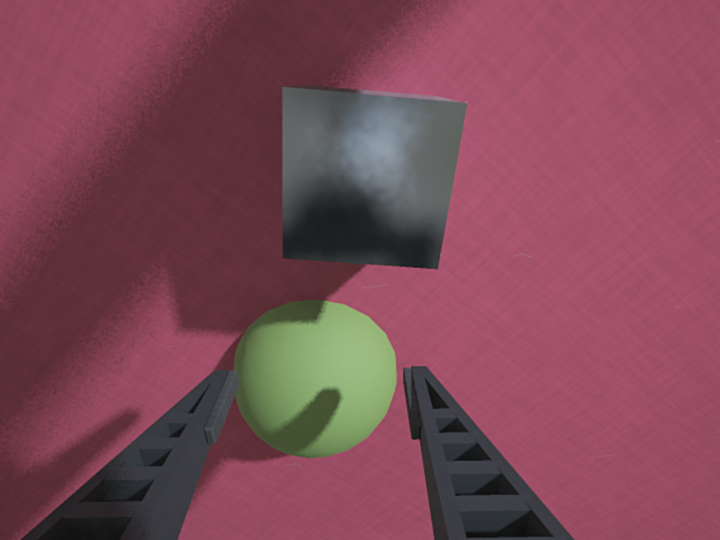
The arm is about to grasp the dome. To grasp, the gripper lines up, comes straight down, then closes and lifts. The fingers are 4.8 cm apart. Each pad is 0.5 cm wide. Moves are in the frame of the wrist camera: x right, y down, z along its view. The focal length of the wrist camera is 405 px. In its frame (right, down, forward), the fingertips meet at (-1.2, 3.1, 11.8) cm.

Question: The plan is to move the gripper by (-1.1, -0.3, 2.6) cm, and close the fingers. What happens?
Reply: The fingers miss it, and close on air.

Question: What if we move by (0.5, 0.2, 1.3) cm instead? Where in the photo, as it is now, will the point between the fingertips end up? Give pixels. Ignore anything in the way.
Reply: (340, 372)

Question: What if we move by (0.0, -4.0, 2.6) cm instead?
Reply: (327, 244)
